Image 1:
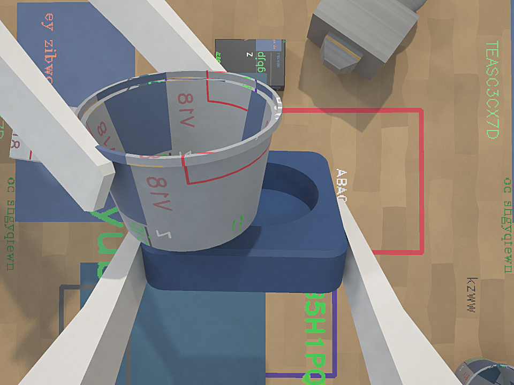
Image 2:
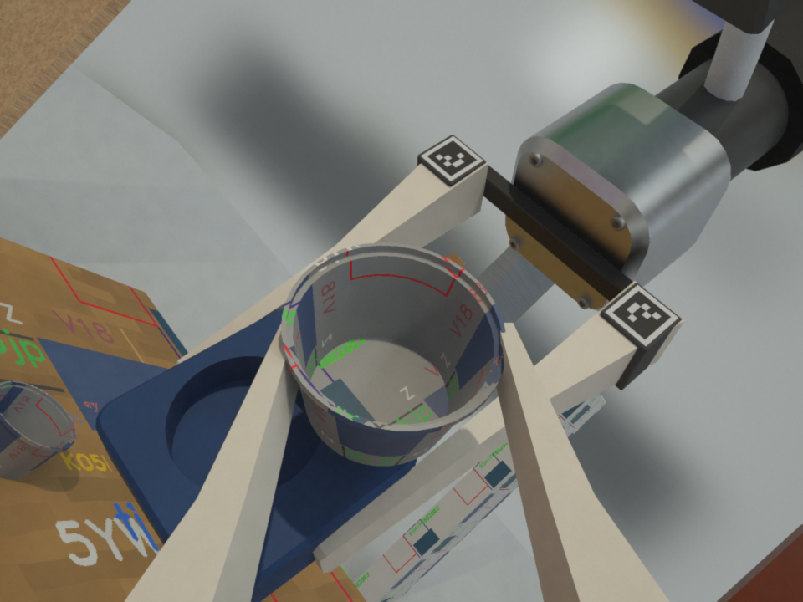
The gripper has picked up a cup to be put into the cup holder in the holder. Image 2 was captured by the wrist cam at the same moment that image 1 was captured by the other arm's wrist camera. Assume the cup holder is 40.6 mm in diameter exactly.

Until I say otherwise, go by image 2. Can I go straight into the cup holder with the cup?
No. Tilt the cup's tail end 3 degrees left, pivoting on its leading end. Shift the cup 33.9 mm left. Then slide it straight in.
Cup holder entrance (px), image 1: [260, 190]
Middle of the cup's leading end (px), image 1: [191, 206]
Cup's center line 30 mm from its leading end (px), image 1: [180, 109]
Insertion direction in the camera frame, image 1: [-0.02, 0.84, 0.54]
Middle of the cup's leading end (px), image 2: [378, 397]
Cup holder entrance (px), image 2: [245, 421]
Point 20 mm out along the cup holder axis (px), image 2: [240, 381]
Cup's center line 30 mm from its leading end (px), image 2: [395, 329]
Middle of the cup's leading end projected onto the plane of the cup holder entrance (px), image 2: [375, 419]
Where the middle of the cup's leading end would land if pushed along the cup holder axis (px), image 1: [194, 239]
